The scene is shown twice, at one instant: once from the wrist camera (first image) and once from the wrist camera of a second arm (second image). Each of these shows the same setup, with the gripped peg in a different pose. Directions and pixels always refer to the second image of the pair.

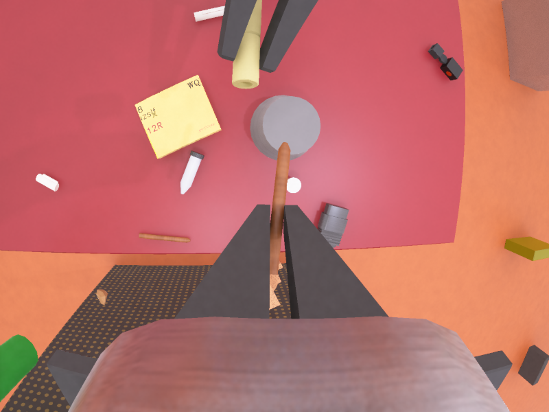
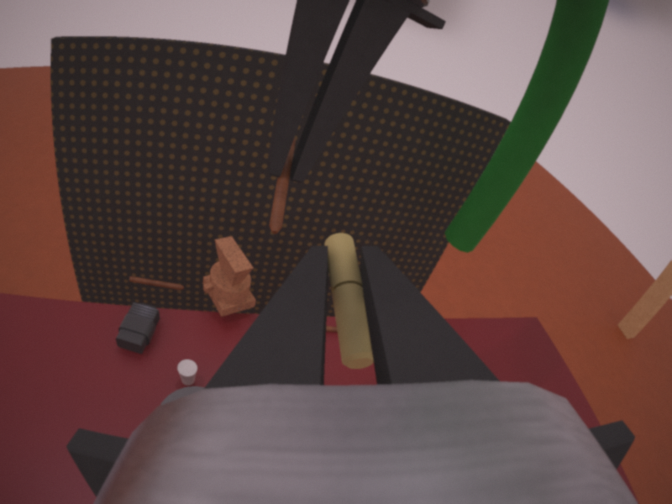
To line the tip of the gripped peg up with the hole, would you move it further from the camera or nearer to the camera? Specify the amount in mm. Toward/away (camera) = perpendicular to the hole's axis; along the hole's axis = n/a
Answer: 15 mm nearer
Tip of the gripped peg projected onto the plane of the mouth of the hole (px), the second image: x=275, y=269

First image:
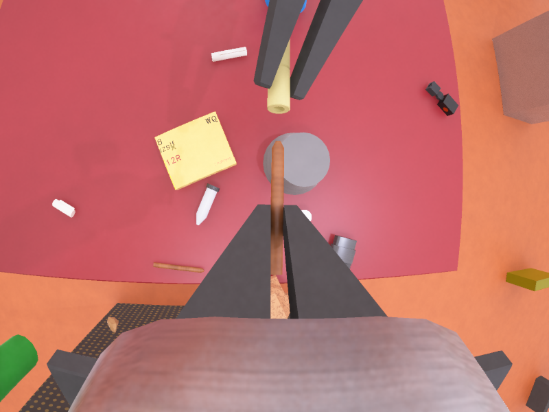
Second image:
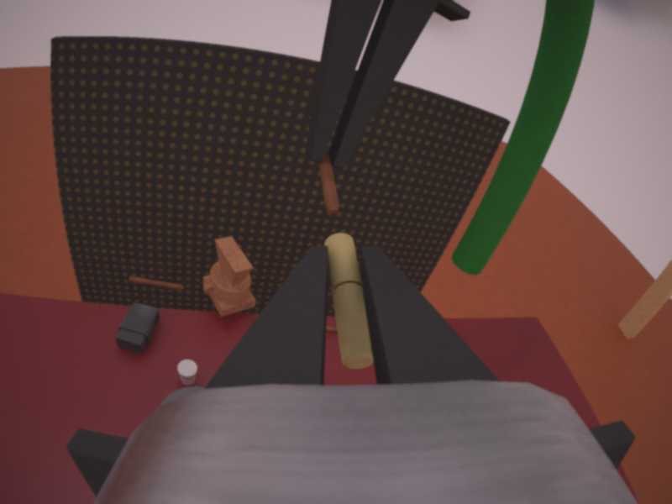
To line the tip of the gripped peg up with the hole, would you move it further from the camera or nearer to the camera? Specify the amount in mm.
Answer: 0 mm
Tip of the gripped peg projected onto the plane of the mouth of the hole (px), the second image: x=338, y=242

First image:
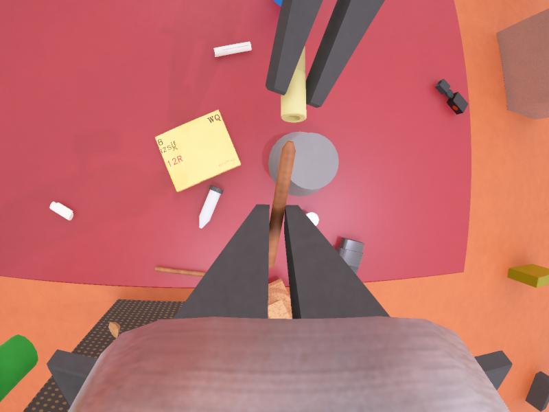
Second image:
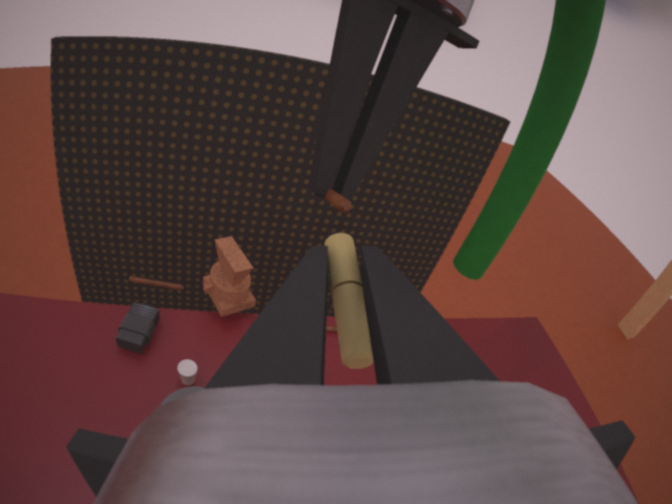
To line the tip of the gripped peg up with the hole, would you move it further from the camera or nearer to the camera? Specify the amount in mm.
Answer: 6 mm further
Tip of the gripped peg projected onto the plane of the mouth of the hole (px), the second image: x=351, y=231

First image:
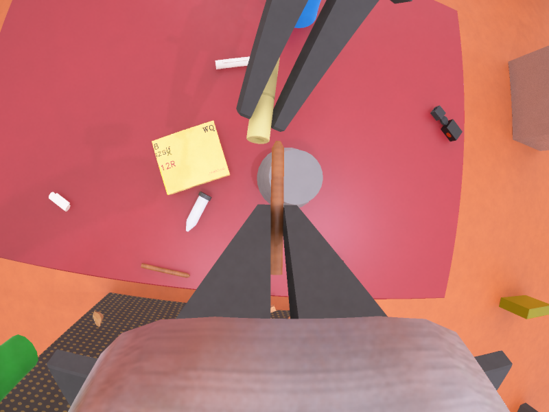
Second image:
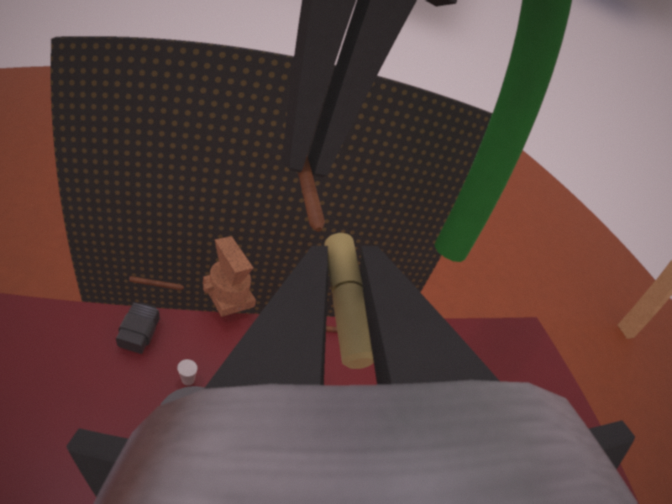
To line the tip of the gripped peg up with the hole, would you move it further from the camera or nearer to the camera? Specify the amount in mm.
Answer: 9 mm further
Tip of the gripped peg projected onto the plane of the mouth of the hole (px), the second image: x=319, y=231
